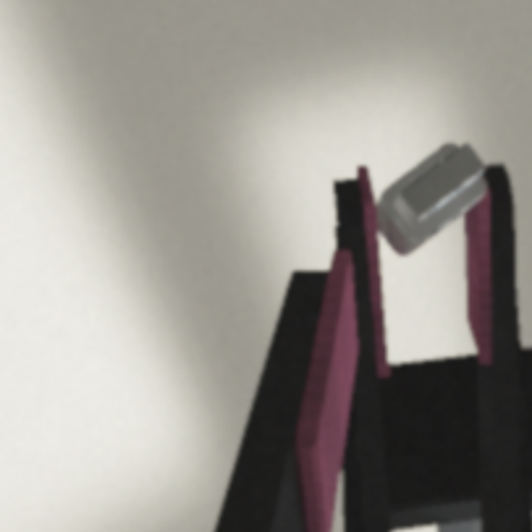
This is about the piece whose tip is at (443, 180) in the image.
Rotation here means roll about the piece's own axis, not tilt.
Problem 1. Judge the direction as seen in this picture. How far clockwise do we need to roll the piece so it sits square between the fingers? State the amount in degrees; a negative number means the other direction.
31
